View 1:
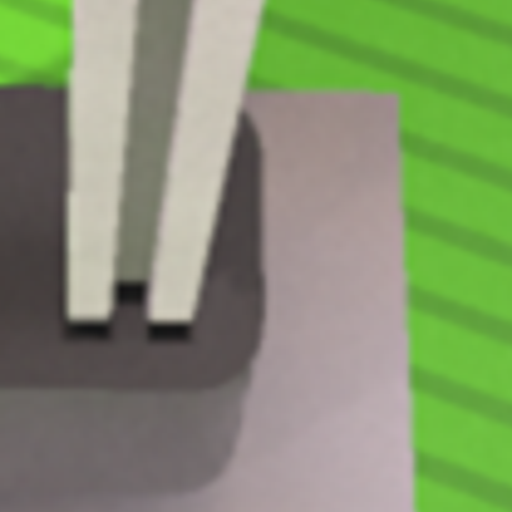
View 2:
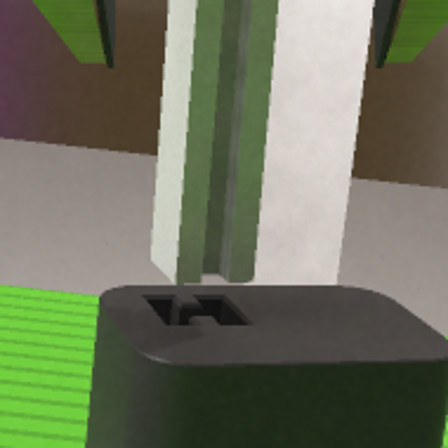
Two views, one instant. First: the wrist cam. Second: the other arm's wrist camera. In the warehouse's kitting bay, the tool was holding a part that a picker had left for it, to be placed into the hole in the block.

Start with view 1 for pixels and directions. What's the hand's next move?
It's lined up and straight, so slide it straight in.
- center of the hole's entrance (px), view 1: (129, 279)
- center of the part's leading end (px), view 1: (129, 260)
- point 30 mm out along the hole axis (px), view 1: (131, 191)
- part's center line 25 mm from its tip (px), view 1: (138, 185)
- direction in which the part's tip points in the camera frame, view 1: [-0.03, 0.39, 0.92]
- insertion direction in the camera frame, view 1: [0.00, 0.39, 0.92]
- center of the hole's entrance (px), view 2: (197, 309)
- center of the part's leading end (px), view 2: (201, 270)
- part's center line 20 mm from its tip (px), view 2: (209, 162)
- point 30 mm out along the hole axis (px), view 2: (214, 147)
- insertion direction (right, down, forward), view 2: [-0.11, 0.97, 0.21]
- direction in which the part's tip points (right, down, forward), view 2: [-0.08, 0.97, 0.22]
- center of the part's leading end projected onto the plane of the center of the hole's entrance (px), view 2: (196, 309)
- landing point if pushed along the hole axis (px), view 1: (129, 279)
